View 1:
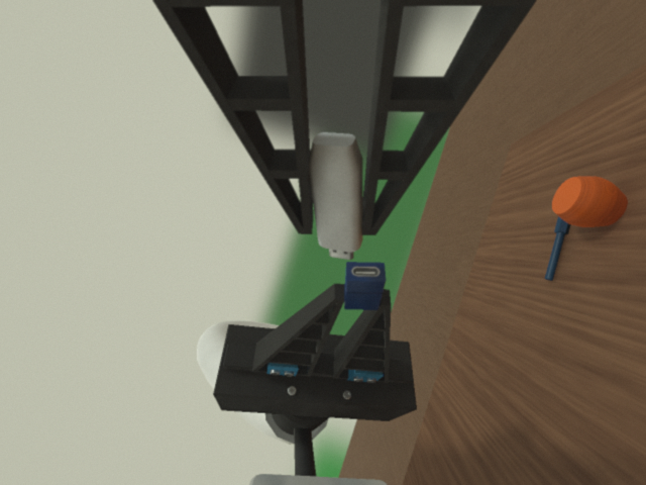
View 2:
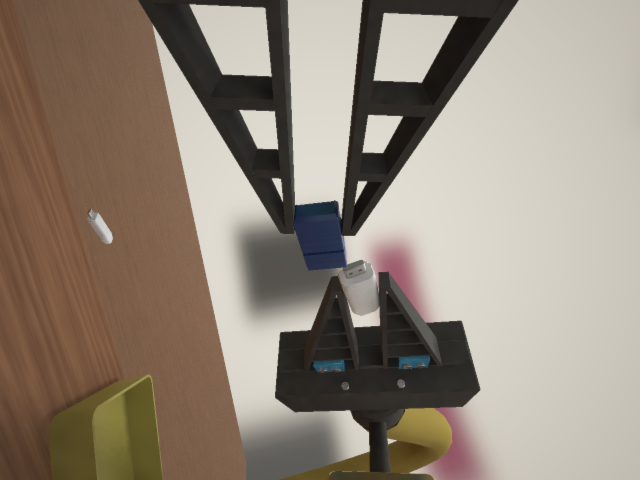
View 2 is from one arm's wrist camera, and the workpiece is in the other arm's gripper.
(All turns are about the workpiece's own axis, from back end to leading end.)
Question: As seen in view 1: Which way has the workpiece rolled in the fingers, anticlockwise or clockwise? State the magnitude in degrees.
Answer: Clockwise, 14 degrees
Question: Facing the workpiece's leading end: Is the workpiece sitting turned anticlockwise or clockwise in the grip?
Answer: Anticlockwise
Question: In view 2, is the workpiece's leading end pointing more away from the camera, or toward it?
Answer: Toward
